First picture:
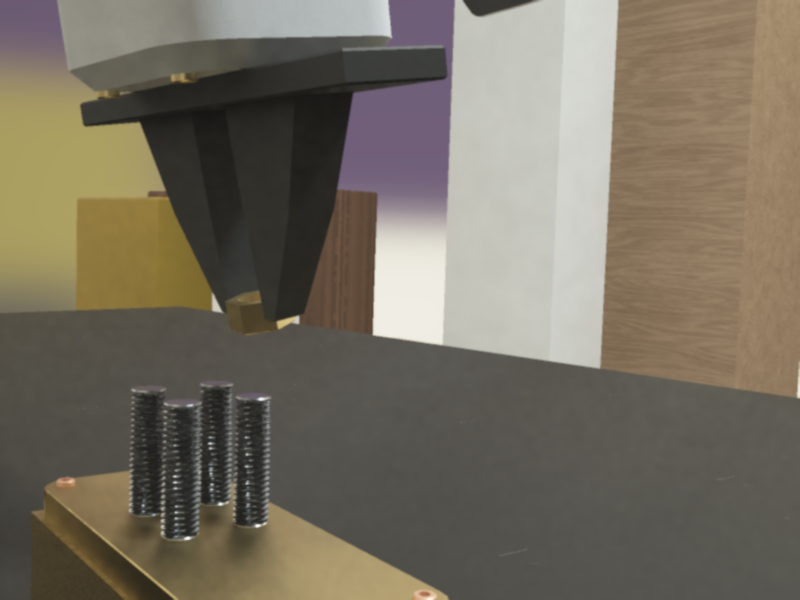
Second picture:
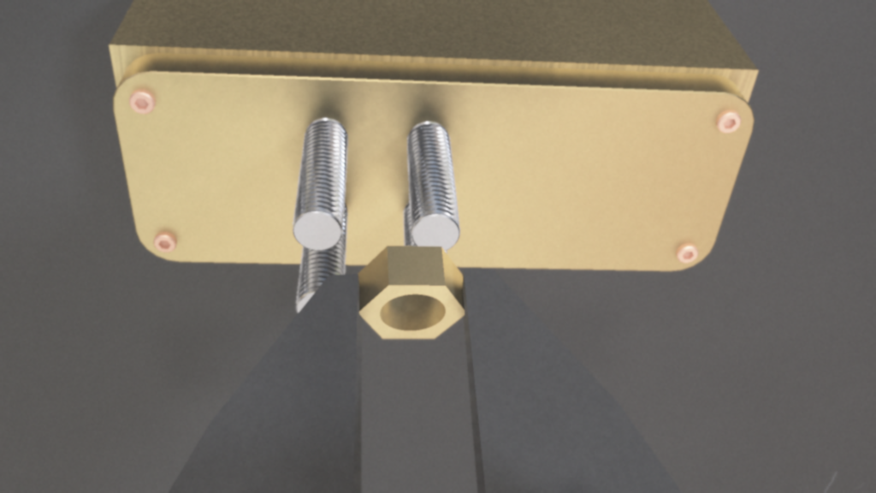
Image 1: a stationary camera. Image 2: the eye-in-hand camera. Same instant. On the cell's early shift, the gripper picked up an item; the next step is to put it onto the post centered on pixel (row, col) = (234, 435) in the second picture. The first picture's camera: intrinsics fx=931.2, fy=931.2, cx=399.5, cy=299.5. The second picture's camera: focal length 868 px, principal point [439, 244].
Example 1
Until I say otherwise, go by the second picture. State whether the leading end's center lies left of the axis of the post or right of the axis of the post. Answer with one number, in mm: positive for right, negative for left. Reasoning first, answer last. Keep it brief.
Leading end at [410, 272], post at [435, 234]
Gap along the axis ≈ 14.8 mm
Pushed straight on, it lands at [407, 210]
Its miss has a component of 26.5 px left
Scale that way ≈ 6.42 px/mm
Offset = 26.5 / 6.42 = 4.1 mm
So: -4.1

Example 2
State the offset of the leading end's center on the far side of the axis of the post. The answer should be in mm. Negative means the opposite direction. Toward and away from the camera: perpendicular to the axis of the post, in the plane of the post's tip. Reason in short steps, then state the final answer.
The second picture: leading end at [410, 272], post at [435, 234]
The first picture: leading end at [263, 325], post at [253, 395]
Let g be the gap along the axis, d the offset away from the second picture's camera, and s the offset to the right in the second picture
s ≈ -4.1 mm
In the second picture it looks 5.1 mm out along the axis: 0.61 g + 0.79 d + 0.02 s = 5.1
In the first picture it looks 15.7 mm out along the axis: 0.98 g - 0.1 d - 0.15 s = 15.7
Solving: g = 14.9 mm, d = -4.9 mm
So: -4.9

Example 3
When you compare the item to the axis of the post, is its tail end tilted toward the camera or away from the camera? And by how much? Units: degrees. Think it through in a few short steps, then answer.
If it were straight, the item would be seen about 40° from end-on
It's seen about 54° from end-on
Its tail end leans 54 - 40 = 14° away from the camera, so its leading end points toward the camera
So: Away, 14°

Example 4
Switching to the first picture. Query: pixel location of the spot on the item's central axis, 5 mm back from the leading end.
[259, 304]

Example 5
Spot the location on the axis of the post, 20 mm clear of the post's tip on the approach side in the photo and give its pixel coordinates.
[255, 304]

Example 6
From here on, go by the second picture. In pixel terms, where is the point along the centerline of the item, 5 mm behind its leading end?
[412, 302]

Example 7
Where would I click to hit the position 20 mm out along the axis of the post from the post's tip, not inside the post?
[442, 322]

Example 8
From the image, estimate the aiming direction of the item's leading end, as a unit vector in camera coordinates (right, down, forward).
[-0.07, -0.78, 0.62]

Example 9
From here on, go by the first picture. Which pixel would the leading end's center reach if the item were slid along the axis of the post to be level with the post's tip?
[261, 391]
